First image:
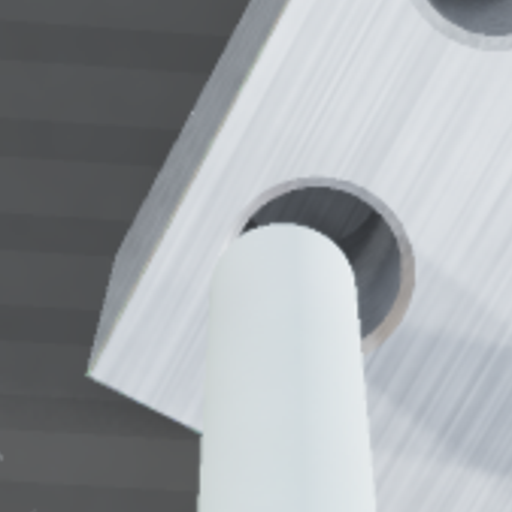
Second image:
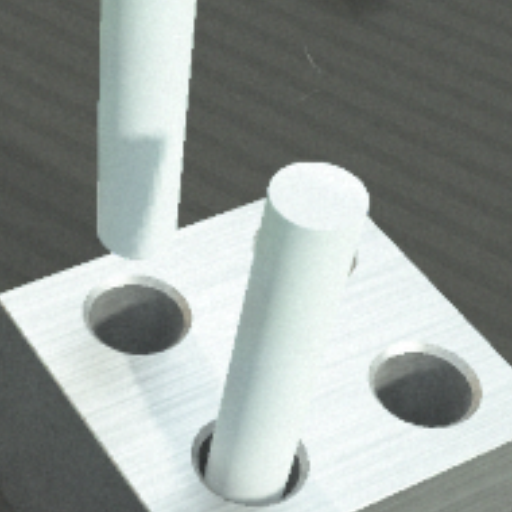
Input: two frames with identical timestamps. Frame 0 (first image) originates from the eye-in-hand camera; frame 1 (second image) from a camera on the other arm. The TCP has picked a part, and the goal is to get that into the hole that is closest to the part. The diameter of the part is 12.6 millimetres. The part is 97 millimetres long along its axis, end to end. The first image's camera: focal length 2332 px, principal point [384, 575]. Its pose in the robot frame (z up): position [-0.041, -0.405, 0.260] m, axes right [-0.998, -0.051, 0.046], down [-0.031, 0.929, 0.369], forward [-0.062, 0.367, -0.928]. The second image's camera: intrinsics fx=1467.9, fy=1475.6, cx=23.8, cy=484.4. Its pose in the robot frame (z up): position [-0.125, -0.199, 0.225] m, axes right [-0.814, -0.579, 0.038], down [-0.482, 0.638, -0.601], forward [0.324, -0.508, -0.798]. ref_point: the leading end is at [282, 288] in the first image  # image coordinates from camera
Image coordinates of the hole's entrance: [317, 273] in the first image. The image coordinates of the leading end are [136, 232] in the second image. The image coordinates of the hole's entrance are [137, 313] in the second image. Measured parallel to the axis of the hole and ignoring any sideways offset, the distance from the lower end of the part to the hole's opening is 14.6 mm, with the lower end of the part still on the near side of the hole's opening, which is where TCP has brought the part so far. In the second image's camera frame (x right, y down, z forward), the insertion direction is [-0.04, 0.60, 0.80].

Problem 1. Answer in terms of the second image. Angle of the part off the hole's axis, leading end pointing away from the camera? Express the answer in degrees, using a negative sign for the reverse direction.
6.8

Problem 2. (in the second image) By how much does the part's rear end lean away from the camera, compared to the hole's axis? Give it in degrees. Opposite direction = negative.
-6.8

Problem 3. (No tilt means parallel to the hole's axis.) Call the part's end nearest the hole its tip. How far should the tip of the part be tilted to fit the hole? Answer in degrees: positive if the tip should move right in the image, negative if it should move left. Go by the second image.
-3.0°

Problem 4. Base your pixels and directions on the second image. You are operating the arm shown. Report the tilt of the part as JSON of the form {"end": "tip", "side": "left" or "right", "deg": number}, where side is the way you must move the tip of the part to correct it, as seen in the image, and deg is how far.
{"end": "tip", "side": "left", "deg": 3.0}
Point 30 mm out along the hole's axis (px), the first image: [324, 365]
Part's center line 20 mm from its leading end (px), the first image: [284, 383]
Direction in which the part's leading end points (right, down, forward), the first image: [-0.05, -0.49, 0.87]
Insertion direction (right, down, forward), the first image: [-0.05, -0.37, 0.93]
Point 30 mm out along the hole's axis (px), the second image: [157, 174]
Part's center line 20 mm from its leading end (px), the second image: [141, 142]
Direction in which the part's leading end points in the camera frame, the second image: [0.03, 0.51, 0.86]
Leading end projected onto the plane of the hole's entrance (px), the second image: [127, 297]
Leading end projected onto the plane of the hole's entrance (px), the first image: [281, 248]

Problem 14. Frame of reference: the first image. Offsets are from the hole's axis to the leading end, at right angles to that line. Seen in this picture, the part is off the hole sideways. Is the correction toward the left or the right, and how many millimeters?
Toward the right, 3 mm

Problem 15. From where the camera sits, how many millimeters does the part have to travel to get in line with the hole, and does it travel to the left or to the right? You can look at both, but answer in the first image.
3 mm, to the right
